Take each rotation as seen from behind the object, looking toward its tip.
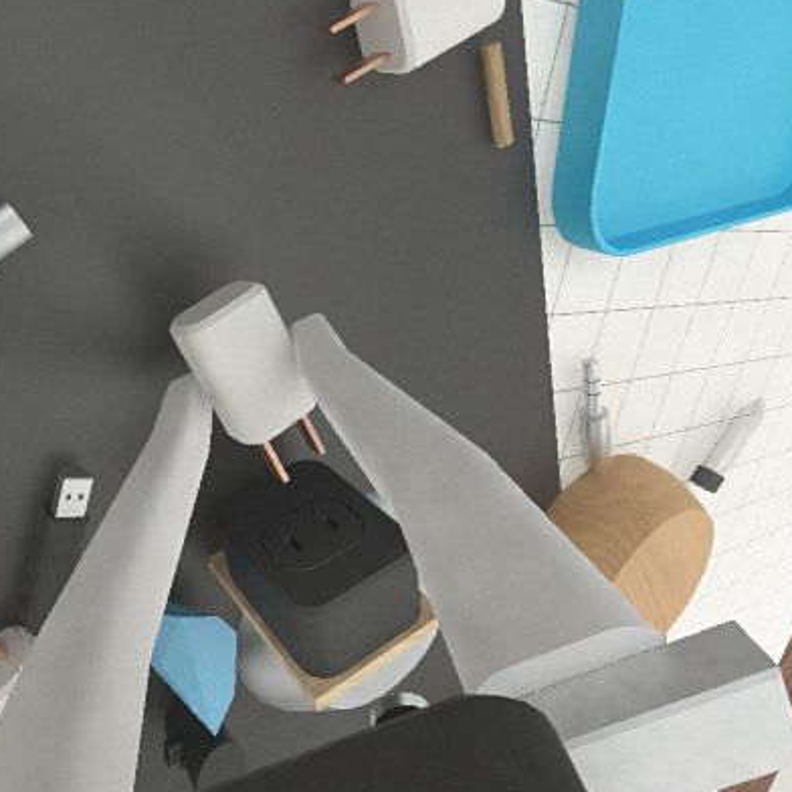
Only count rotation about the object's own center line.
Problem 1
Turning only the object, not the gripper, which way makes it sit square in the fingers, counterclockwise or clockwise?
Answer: Clockwise
